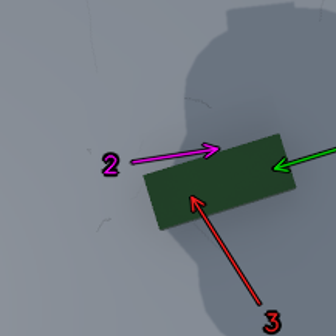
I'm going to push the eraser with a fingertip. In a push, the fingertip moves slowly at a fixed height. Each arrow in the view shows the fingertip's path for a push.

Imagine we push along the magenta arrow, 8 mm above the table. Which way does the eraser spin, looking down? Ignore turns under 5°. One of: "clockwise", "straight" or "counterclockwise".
straight
